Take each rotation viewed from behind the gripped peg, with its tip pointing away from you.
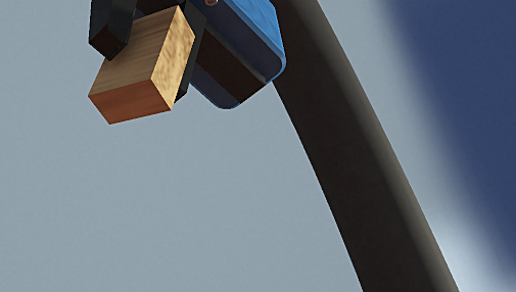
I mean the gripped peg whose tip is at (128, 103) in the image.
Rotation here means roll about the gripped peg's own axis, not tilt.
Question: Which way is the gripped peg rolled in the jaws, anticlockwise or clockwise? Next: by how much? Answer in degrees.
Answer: 19° anticlockwise
